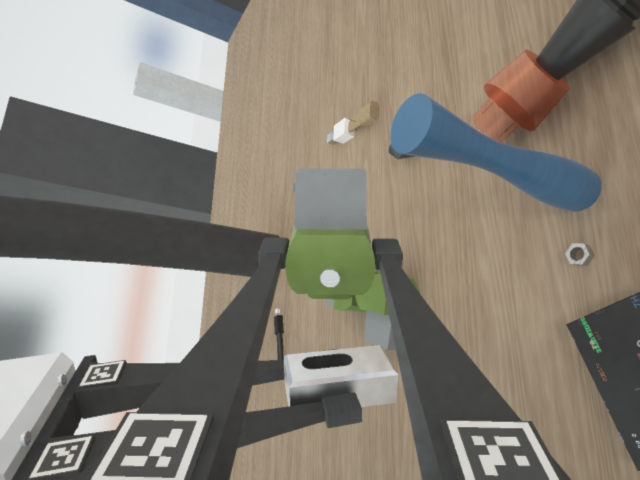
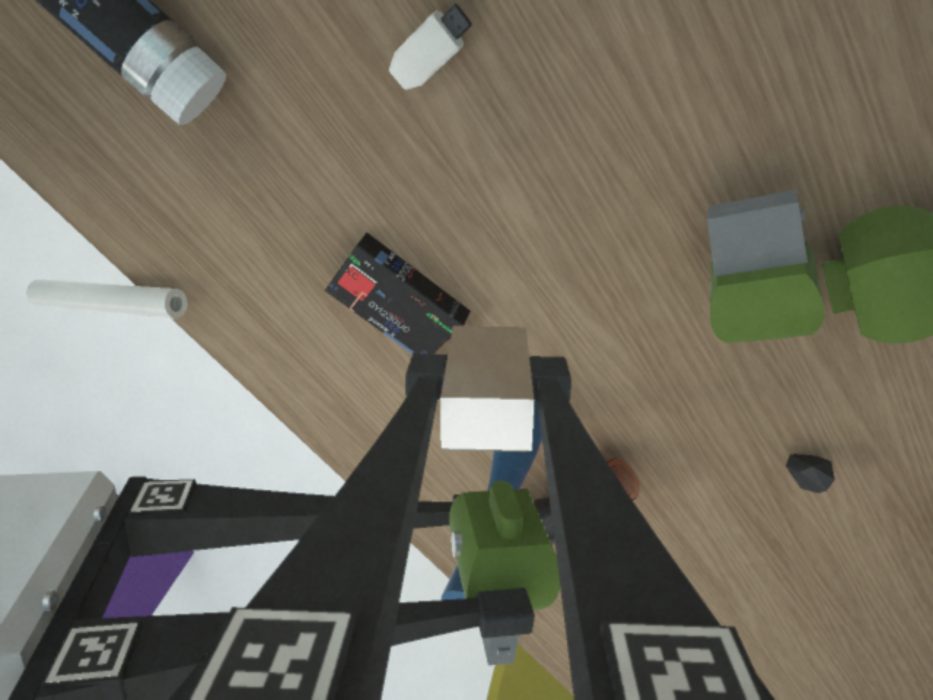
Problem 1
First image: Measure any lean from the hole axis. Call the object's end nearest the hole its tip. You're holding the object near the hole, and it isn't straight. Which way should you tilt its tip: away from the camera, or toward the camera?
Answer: toward

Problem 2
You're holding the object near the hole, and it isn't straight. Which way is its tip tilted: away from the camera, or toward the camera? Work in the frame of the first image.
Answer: away

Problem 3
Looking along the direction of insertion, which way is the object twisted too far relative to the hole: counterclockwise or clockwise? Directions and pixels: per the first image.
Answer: clockwise

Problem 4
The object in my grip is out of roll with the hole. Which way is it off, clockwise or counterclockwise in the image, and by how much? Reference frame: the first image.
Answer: Clockwise, by 12°.

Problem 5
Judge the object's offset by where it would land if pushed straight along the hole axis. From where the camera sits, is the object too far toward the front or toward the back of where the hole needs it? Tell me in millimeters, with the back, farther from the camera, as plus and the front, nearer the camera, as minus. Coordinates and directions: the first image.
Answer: +4.9 mm

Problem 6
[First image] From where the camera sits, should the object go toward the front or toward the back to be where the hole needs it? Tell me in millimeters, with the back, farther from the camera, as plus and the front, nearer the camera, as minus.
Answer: -4.9 mm

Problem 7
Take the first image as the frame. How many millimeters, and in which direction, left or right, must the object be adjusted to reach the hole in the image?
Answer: 1.0 mm, left
